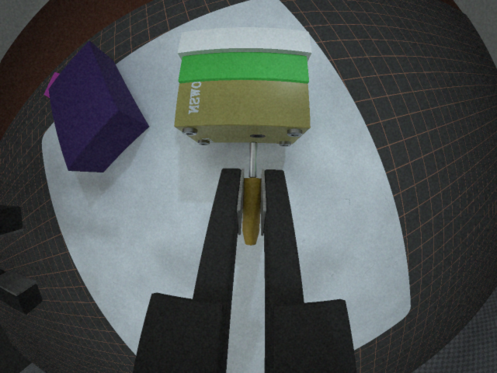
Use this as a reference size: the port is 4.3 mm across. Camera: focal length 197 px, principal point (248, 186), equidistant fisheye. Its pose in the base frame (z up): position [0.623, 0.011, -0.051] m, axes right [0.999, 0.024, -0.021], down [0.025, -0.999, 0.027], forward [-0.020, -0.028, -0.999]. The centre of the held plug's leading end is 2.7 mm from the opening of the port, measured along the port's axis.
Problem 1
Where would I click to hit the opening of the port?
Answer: (257, 136)
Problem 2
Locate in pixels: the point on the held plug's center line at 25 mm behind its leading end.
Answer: (252, 192)
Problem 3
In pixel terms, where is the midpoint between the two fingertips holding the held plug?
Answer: (252, 181)
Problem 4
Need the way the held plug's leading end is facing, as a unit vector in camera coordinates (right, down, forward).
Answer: [0.03, -1.00, -0.03]
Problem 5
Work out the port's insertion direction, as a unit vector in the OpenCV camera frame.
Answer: [0.02, -1.00, -0.03]
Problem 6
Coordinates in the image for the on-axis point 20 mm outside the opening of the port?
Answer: (256, 176)
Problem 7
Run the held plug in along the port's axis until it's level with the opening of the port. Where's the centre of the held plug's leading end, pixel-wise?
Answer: (253, 137)
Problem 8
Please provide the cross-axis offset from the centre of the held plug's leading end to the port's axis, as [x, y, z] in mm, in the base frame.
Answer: [1.9, 0.0, 2.4]
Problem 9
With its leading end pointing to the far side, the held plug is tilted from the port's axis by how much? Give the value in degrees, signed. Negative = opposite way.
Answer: 0.1
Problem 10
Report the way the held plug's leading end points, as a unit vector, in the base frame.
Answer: [0.01, 1.00, 0.00]
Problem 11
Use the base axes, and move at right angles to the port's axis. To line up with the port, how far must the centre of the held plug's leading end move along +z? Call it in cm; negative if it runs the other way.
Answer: 0.24
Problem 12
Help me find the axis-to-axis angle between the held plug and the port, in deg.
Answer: 0.4
